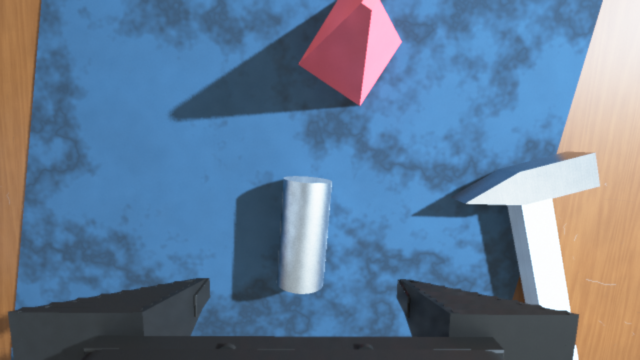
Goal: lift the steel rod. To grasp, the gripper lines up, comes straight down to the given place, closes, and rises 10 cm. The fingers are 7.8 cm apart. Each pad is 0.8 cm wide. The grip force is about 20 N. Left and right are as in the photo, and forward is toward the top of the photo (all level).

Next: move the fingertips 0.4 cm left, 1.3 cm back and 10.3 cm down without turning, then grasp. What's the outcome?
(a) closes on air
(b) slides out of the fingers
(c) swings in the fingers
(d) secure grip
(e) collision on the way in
d
